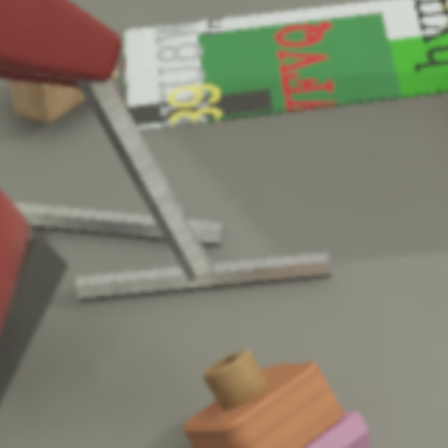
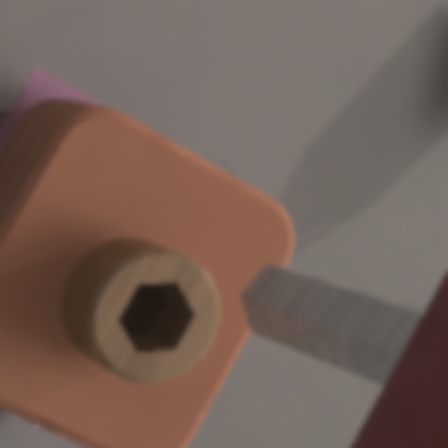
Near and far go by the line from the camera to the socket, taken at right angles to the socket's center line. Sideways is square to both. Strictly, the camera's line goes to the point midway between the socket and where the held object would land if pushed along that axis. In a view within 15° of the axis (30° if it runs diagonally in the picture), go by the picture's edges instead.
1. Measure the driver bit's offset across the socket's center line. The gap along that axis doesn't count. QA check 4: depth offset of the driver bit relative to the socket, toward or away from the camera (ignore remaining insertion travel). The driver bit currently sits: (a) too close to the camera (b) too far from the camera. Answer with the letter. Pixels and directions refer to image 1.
b

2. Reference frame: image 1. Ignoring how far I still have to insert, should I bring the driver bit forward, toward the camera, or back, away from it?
I should bring it forward.

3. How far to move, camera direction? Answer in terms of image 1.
1.3 mm toward the camera.

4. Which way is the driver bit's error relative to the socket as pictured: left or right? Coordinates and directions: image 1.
Right
